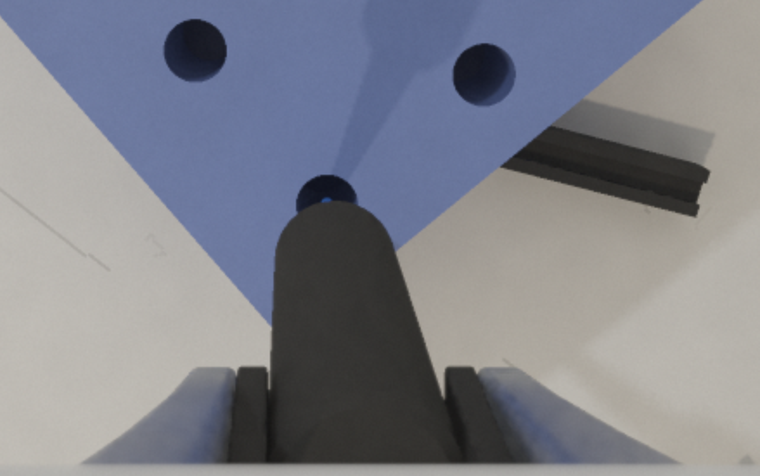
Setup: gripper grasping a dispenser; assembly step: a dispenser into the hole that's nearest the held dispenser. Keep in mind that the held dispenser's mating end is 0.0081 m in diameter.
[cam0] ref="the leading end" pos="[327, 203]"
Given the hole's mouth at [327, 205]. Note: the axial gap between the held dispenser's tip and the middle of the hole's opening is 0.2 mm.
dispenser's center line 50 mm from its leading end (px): [337, 281]
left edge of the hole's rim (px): [295, 205]
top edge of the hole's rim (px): [327, 174]
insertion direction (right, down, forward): [0.01, -0.17, 0.98]
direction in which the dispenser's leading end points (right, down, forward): [0.00, -0.17, 0.98]
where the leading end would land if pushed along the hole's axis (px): [326, 203]
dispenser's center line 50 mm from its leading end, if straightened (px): [334, 281]

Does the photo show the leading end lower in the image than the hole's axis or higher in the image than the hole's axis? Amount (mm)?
higher, 0.3 mm

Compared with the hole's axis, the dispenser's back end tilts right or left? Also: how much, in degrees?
right, 0.4 degrees

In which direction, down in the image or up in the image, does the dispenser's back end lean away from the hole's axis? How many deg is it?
0.0 degrees

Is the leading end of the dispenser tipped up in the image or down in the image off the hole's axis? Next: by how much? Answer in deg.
0.0 degrees
